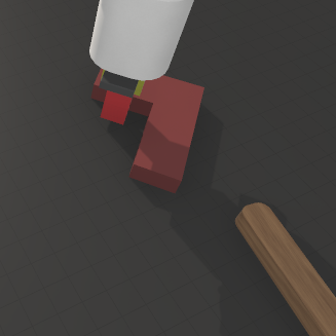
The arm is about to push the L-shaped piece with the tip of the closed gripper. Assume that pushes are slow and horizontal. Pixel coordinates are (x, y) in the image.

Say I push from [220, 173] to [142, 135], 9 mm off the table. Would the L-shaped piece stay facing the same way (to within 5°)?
No
